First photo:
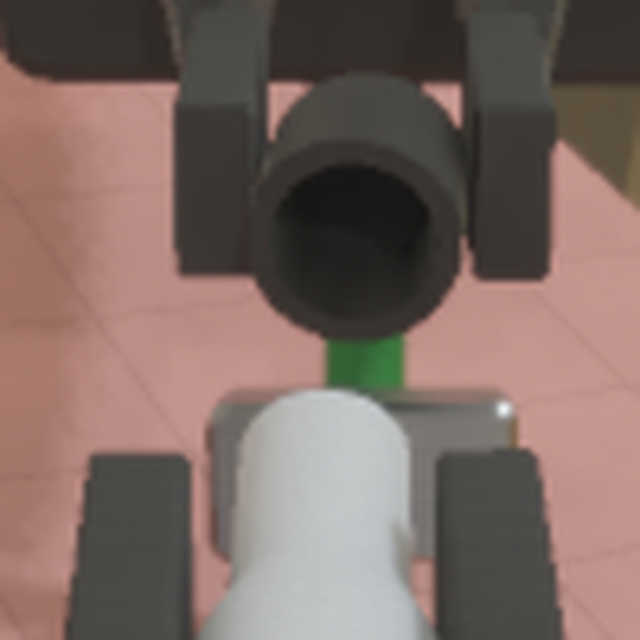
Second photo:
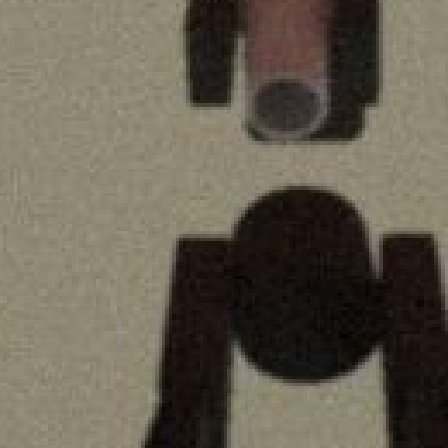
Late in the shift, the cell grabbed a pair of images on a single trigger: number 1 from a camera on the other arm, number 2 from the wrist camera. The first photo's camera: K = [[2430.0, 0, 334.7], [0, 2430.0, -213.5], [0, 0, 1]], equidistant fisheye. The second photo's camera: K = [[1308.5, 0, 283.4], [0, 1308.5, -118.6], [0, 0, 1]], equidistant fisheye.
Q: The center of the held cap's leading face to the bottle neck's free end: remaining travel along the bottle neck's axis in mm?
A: 27 mm

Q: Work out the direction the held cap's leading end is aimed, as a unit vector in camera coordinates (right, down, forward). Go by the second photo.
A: [-0.05, -0.29, 0.95]

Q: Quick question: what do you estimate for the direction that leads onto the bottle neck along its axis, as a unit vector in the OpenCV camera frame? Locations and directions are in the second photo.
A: [0.01, -0.44, 0.90]

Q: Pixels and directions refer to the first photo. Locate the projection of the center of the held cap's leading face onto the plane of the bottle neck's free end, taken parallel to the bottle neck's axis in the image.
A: [350, 425]

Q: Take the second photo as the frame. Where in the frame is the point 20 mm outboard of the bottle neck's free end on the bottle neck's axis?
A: [285, 191]

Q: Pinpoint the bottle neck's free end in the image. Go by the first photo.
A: [324, 458]

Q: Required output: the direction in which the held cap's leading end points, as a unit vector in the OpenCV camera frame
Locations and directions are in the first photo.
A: [-0.08, 0.17, -0.98]

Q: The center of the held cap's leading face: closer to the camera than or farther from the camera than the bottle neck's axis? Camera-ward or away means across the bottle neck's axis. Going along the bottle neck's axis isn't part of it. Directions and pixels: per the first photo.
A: closer

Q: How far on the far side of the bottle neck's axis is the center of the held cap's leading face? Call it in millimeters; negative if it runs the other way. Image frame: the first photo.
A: -3

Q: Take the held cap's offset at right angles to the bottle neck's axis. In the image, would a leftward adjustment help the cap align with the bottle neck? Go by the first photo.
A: Yes

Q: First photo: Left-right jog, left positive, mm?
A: 2 mm

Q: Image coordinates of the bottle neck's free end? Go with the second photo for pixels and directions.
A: [285, 106]

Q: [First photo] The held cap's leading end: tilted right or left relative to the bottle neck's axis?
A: left

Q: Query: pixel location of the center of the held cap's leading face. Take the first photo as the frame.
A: [353, 242]

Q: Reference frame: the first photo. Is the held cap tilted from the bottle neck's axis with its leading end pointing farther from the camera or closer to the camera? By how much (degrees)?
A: 9 deg closer

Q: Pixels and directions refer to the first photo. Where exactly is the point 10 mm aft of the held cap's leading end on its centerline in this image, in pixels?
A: [361, 202]

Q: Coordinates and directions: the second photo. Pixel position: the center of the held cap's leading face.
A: [299, 243]

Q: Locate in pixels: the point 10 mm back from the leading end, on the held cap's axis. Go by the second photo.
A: [304, 285]

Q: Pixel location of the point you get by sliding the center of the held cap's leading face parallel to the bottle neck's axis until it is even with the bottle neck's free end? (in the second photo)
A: [298, 122]

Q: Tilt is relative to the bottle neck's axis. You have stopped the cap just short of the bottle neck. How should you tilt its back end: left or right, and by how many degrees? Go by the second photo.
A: Left, 3°

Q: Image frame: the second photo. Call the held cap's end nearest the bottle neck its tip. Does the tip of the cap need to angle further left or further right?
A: Further right
